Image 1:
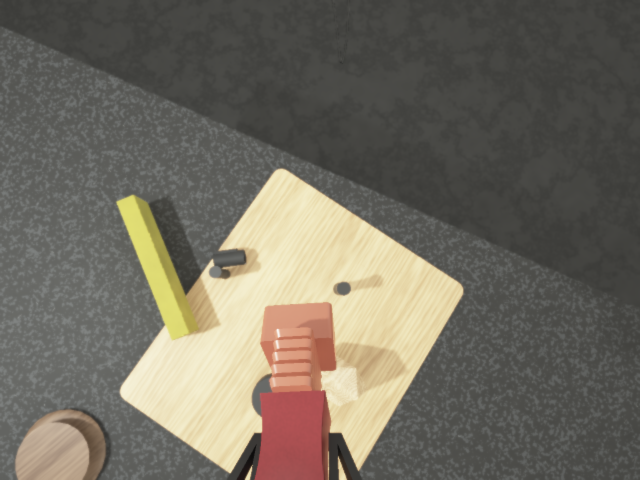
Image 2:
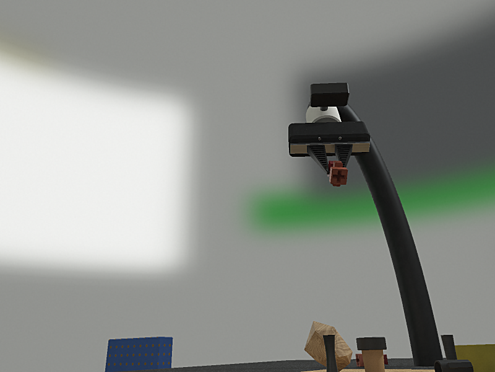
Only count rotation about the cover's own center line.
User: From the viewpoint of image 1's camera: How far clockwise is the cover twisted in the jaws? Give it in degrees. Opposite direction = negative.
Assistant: -5

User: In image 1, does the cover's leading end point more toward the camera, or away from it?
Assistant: away

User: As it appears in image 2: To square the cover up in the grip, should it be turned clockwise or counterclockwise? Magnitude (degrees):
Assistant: counterclockwise, 5°
